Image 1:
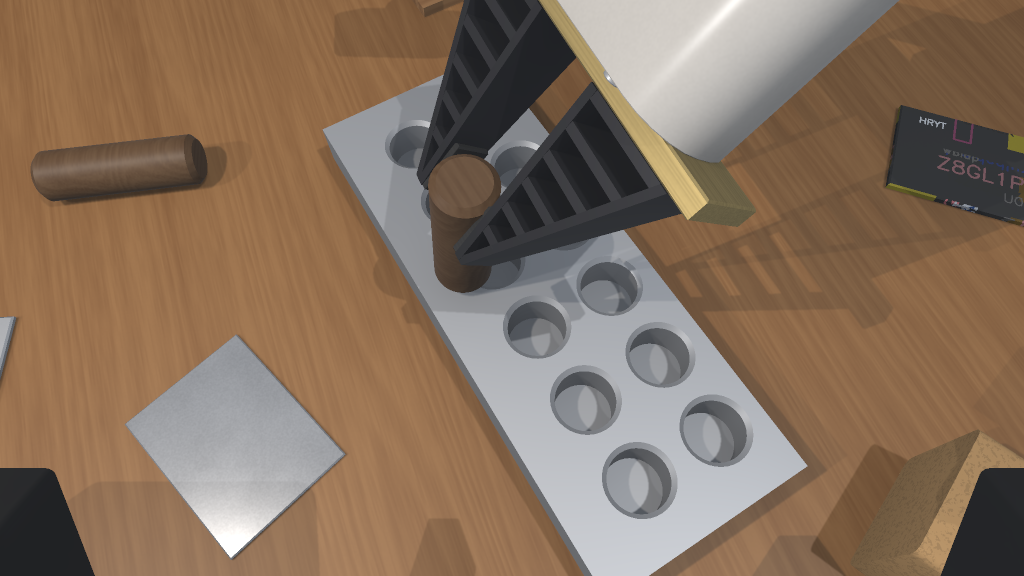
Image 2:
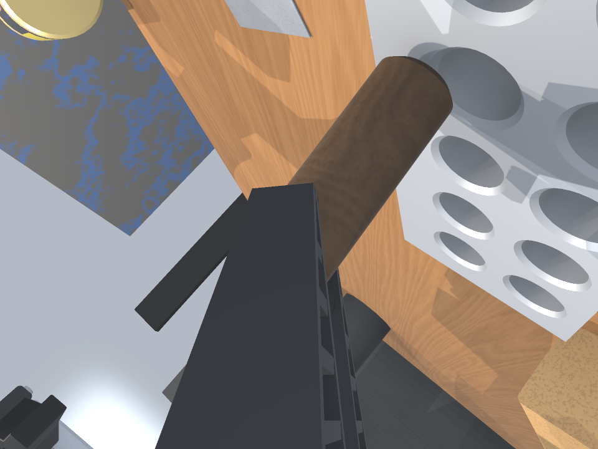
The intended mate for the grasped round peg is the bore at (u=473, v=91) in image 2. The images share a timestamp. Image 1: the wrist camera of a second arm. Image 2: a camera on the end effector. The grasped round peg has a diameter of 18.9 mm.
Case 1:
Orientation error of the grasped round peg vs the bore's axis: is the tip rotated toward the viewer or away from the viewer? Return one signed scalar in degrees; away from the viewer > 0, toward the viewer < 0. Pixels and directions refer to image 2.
-5
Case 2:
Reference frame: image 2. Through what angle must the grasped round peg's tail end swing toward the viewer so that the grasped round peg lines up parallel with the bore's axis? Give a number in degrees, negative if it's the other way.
5
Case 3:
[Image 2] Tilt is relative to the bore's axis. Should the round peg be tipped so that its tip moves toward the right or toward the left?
Its tip should move toward the right.
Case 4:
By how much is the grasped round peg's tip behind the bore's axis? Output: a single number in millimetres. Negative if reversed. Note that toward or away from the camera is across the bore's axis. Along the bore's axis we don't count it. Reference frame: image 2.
4.2
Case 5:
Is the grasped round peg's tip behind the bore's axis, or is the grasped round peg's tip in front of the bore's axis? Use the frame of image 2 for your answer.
Behind
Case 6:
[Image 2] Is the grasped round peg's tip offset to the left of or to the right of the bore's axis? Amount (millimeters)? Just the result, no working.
10.1 mm left
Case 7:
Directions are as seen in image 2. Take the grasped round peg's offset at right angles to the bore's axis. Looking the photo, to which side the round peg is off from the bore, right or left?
Left
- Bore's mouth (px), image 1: (492, 260)
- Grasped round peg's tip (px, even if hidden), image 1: (462, 268)
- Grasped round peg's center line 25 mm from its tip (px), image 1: (463, 236)
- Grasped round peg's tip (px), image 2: (419, 81)
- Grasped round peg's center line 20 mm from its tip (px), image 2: (366, 152)
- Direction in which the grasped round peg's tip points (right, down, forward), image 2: [0.60, -0.80, 0.09]
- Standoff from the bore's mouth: 3.4 mm
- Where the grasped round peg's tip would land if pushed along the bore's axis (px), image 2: (428, 70)
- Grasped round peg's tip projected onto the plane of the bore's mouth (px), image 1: (463, 273)
